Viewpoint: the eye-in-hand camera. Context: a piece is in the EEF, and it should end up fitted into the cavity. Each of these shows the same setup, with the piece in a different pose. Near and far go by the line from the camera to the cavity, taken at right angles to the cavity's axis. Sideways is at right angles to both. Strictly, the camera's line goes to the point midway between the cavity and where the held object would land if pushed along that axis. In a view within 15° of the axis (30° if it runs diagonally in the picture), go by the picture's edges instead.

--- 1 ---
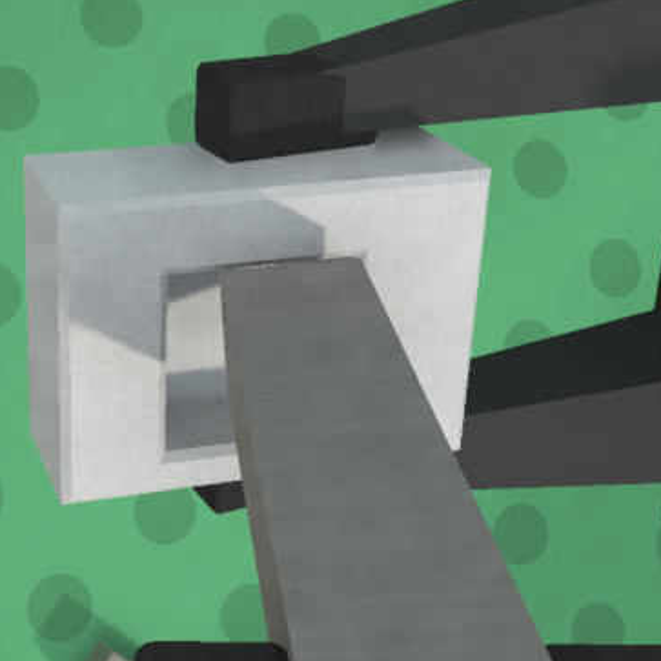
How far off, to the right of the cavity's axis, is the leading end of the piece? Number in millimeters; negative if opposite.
5
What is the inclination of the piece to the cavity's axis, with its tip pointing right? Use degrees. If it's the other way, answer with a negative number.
11
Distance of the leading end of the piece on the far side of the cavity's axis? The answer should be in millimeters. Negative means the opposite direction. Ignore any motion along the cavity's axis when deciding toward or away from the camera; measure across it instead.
-2
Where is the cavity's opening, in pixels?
(261, 358)
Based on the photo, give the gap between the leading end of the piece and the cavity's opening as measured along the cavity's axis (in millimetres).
3 mm

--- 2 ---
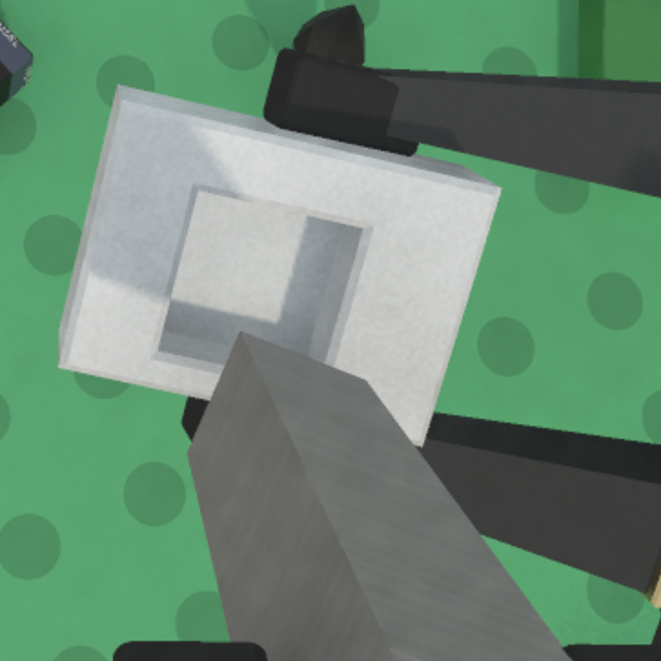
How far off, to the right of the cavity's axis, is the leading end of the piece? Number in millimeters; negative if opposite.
-5
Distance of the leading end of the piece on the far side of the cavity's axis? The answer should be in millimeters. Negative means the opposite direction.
6
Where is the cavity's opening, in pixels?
(260, 292)
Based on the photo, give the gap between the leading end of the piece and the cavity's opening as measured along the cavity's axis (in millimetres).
25 mm

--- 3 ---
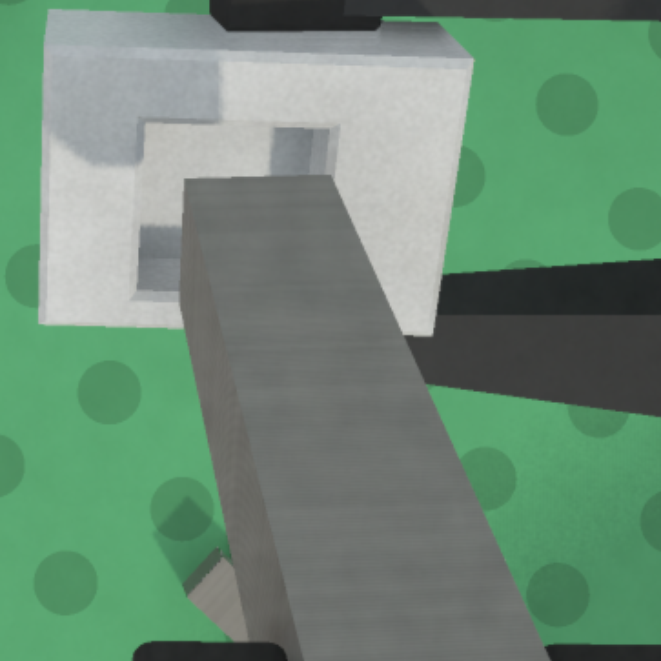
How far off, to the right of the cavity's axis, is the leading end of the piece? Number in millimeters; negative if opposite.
2
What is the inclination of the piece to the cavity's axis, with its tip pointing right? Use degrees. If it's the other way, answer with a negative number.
-1
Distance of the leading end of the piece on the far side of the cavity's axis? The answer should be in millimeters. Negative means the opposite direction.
-5
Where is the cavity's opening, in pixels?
(231, 214)
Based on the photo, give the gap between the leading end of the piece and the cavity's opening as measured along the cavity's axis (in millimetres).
19 mm

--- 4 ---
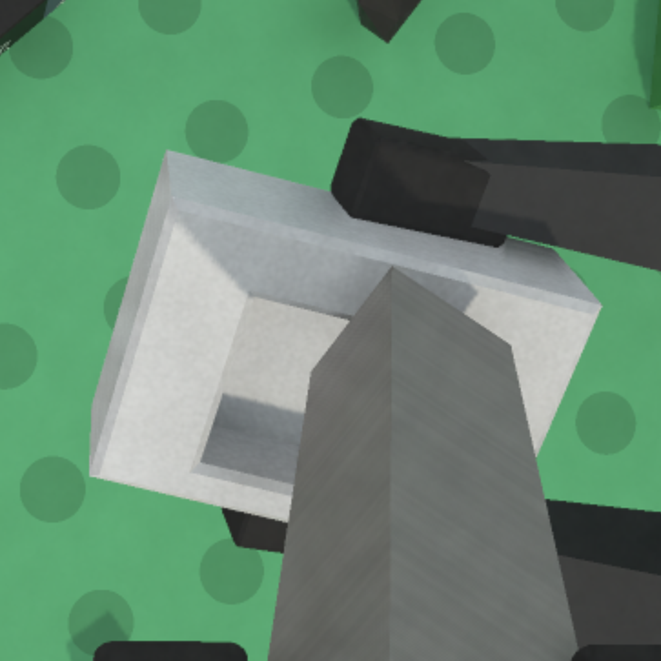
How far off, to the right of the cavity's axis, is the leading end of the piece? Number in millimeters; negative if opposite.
12
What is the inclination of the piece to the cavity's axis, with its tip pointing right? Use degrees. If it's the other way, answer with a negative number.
9
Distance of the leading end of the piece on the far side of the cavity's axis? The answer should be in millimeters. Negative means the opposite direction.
-4
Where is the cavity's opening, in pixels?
(318, 407)
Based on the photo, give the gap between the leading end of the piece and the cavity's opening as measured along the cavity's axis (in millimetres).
4 mm

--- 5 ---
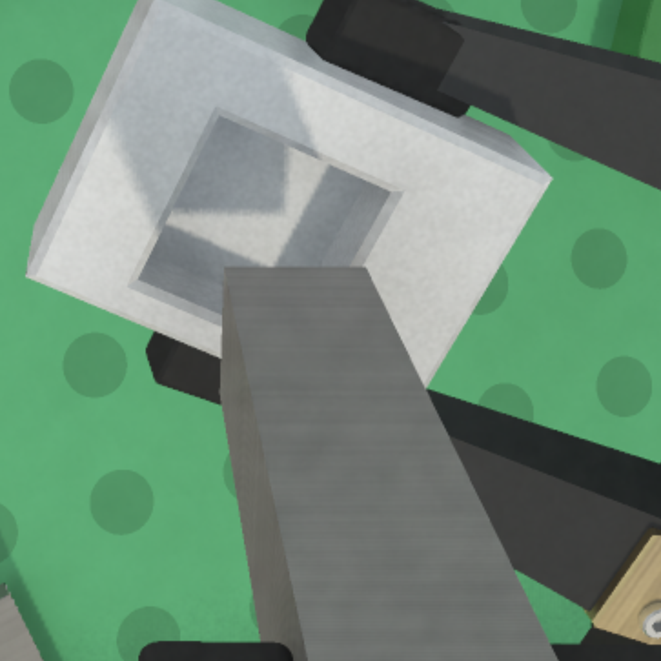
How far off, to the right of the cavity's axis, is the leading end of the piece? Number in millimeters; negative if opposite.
0
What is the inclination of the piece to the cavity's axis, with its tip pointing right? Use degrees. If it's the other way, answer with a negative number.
0
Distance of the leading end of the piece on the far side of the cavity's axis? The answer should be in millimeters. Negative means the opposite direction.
7
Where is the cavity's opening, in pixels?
(263, 239)
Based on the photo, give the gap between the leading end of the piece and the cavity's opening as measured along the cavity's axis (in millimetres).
10 mm

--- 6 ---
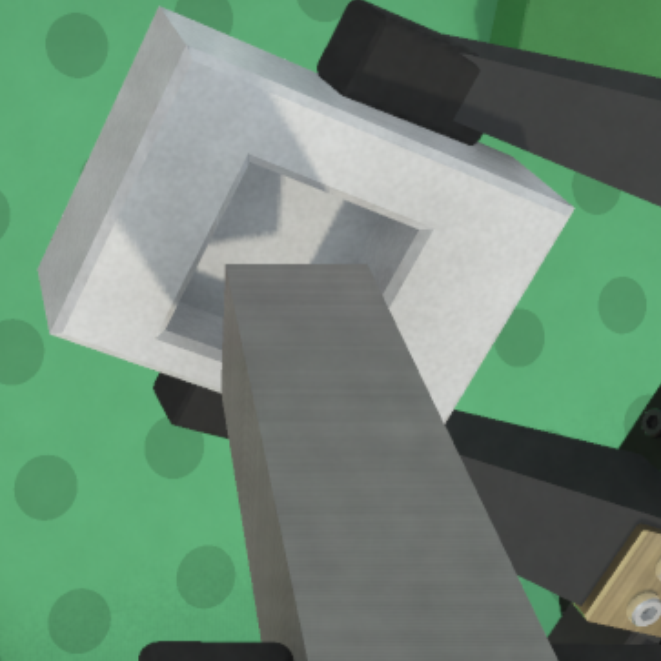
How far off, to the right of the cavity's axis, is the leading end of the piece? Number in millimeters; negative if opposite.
-3
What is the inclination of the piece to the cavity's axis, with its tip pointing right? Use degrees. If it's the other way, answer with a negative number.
5
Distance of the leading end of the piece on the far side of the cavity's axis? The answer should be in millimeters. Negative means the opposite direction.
2
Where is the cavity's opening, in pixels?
(293, 283)
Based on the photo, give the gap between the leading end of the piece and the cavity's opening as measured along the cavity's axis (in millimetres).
6 mm

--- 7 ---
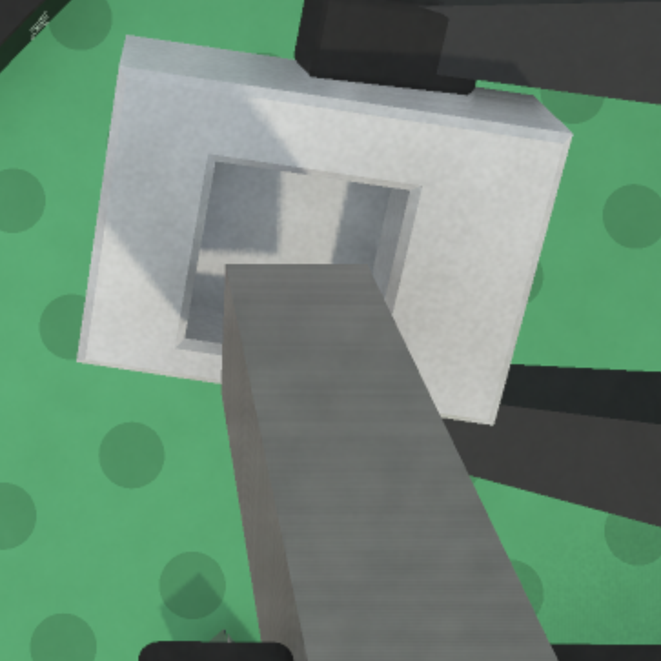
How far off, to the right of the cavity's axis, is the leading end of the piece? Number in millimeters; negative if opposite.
-2
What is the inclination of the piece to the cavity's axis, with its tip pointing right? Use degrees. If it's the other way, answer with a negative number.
-3
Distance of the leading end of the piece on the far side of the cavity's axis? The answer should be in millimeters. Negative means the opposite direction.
4
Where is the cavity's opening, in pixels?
(294, 269)
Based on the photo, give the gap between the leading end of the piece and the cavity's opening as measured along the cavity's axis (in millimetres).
7 mm

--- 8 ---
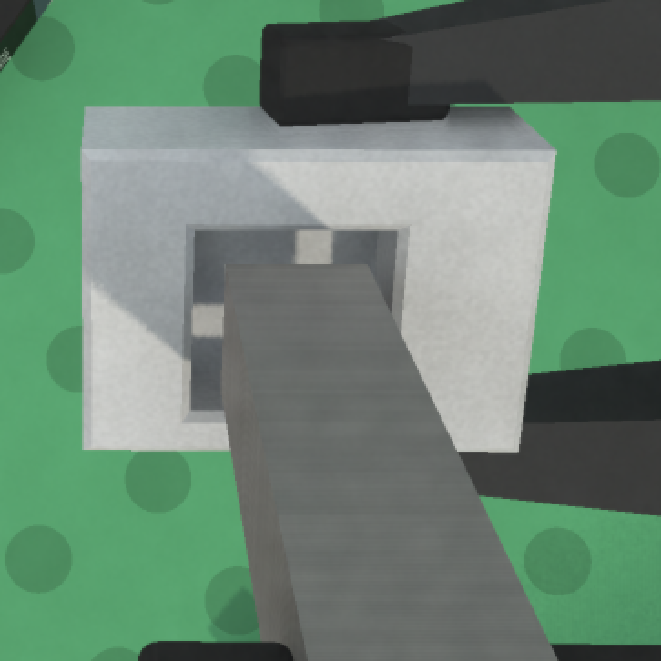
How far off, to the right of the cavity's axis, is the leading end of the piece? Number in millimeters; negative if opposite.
0
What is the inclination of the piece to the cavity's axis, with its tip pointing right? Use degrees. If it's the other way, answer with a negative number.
0
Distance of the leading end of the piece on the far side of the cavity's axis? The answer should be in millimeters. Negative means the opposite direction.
0
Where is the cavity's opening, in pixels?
(292, 327)
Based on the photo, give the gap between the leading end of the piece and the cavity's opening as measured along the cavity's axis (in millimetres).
0 mm
